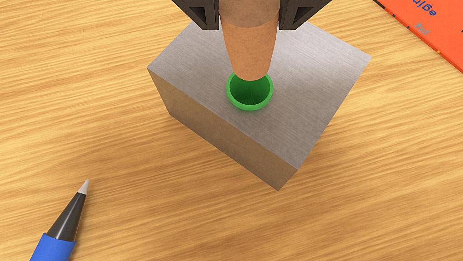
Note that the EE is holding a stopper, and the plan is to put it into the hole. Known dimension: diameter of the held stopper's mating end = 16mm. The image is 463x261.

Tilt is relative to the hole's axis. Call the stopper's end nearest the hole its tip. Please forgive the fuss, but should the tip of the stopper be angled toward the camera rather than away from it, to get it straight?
No

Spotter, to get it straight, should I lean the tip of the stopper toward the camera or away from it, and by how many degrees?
Away from the camera, 4°

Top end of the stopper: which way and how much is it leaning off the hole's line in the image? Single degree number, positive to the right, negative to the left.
-5°
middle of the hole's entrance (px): (249,86)
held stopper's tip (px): (250,65)
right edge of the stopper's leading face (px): (269,66)
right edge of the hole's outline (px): (270,88)
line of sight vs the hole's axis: 30°
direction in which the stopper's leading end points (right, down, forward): [0.08, 0.43, 0.90]
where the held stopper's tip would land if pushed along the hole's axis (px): (248,84)
